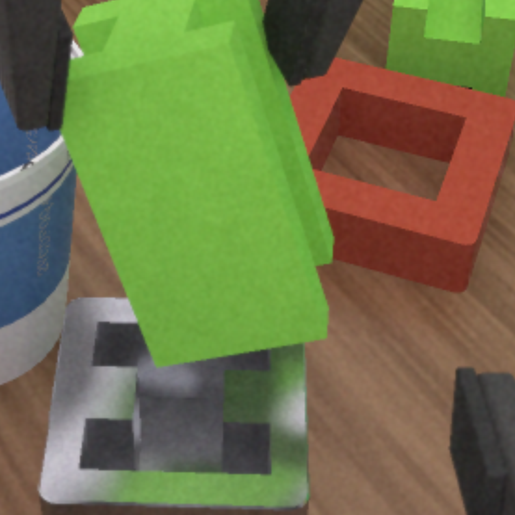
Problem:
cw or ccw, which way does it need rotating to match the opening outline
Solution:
ccw

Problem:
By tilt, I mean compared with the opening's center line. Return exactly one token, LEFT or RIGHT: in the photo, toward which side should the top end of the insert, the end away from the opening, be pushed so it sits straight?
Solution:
RIGHT

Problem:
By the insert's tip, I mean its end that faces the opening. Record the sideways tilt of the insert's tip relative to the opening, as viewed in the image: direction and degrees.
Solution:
Right, 18°

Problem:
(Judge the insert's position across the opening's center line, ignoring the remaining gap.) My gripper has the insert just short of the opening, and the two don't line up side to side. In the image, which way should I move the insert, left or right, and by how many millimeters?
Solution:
Left, 12 mm

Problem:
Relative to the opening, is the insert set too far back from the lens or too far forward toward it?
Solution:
Too far back from the lens, 12 mm.

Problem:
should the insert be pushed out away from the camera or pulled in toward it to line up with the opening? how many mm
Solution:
pulled in toward the camera, 12 mm

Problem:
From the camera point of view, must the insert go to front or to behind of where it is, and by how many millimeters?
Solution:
To front, 12 mm

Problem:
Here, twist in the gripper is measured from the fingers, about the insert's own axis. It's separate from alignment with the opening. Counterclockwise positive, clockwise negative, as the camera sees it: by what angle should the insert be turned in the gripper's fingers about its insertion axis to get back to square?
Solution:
32°

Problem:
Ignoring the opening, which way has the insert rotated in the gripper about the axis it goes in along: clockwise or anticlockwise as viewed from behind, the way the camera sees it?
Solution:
clockwise

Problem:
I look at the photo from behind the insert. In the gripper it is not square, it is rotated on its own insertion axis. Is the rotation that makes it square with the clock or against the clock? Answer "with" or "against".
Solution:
against

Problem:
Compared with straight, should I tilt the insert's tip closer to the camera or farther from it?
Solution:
Farther from the camera.
